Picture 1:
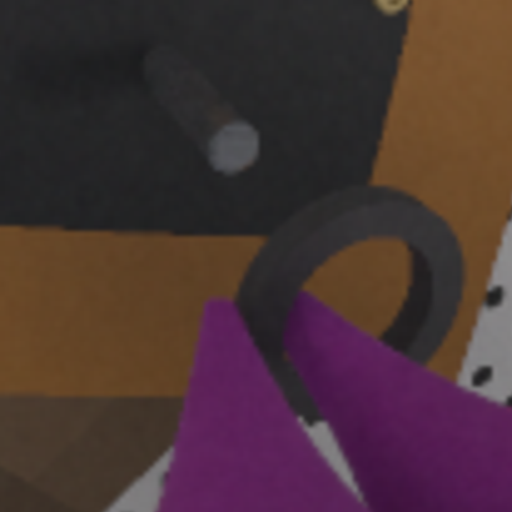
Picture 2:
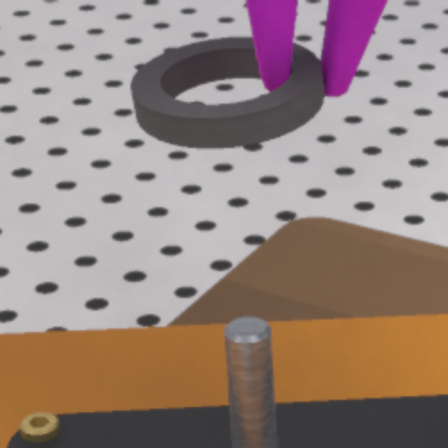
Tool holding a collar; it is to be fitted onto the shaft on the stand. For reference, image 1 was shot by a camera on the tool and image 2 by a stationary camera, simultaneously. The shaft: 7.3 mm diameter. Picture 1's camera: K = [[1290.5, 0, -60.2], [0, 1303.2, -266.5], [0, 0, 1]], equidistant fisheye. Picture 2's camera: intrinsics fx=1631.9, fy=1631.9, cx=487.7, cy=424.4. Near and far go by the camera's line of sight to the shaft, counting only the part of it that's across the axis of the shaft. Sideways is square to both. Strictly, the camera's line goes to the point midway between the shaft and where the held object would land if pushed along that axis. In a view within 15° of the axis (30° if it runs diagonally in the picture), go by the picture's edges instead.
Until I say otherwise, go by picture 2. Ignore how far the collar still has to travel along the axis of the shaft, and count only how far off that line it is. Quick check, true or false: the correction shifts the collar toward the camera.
True
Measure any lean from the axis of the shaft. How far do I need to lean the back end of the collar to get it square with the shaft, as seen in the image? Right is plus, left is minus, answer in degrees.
5°
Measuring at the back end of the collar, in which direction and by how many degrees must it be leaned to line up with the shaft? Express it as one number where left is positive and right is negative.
-5°
